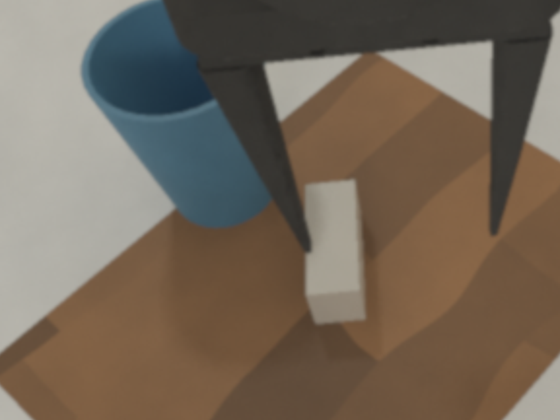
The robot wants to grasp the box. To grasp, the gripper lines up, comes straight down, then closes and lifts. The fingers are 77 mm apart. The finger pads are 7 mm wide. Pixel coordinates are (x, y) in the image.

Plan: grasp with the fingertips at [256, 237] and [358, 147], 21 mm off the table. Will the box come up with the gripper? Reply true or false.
false
